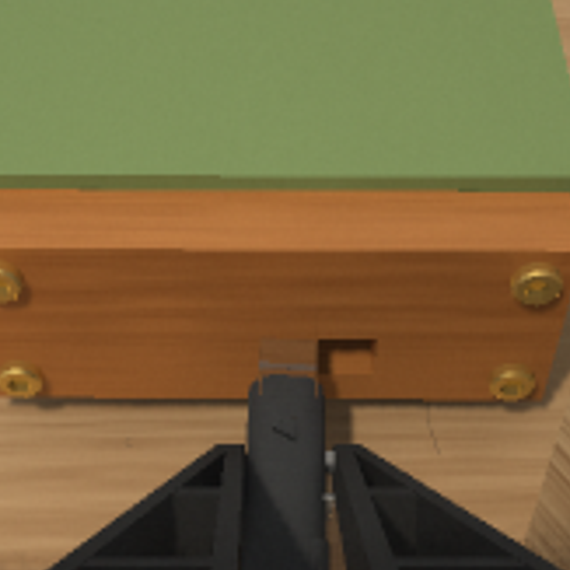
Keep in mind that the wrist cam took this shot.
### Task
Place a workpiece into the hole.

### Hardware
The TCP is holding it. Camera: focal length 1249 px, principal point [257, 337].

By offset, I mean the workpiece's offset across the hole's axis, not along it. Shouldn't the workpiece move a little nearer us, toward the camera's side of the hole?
No
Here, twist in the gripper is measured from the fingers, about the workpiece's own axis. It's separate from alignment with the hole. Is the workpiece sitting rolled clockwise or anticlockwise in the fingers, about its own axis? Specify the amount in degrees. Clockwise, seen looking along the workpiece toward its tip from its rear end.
2° clockwise
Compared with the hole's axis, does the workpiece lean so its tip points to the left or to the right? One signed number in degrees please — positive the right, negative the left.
1
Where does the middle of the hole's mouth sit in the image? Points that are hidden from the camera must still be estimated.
[346, 357]
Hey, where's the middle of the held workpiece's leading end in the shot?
[287, 355]
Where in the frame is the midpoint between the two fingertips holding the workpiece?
[288, 466]
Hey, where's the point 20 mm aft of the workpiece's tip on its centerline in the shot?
[285, 472]
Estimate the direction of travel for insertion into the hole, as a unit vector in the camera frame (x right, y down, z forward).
[0.01, -0.76, 0.65]
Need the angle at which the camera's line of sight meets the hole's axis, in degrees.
51
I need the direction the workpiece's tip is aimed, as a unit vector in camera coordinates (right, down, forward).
[0.03, -0.78, 0.62]
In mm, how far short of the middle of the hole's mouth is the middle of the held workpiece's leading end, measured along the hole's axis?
0.3 mm
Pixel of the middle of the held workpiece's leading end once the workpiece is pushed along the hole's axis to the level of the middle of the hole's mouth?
[286, 353]
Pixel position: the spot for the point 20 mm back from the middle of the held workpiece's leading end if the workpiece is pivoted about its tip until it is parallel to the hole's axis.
[288, 470]
